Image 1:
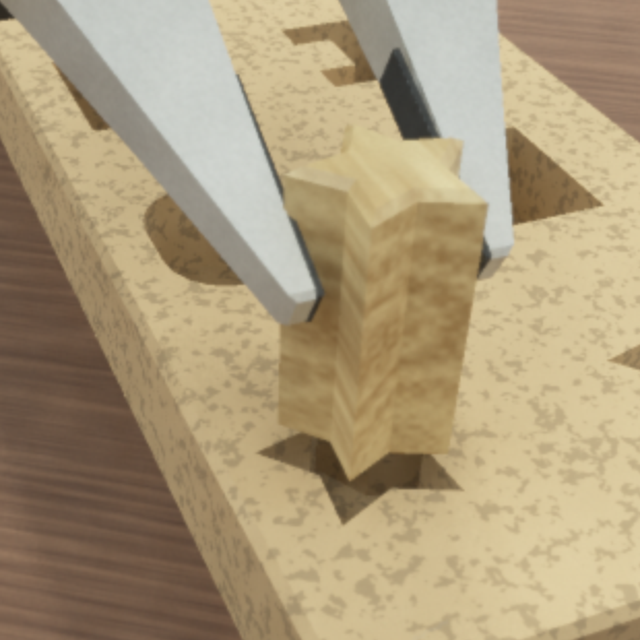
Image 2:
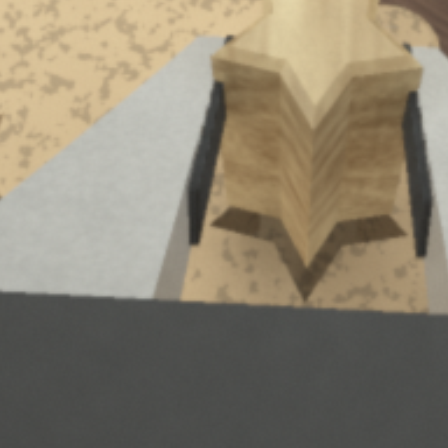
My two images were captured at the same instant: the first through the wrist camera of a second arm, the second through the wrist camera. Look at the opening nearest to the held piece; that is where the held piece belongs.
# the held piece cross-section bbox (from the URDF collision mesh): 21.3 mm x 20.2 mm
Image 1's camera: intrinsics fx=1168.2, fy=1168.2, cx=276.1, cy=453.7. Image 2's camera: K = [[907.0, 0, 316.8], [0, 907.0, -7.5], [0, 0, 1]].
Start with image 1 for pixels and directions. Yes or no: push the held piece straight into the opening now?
Yes. It's lined up and straight, so guide it straight in.
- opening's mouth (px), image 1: (364, 448)
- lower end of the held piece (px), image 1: (366, 426)
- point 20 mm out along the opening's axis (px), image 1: (376, 322)
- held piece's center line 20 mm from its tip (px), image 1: (378, 295)
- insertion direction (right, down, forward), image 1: [-0.02, 0.73, 0.68]
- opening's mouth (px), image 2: (310, 200)
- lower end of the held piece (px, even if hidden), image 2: (310, 188)
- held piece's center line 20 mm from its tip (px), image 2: (314, 111)
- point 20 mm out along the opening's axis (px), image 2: (313, 127)
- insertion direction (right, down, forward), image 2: [-0.03, 0.61, 0.79]
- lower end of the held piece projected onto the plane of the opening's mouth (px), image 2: (310, 200)
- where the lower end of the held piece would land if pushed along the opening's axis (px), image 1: (364, 448)
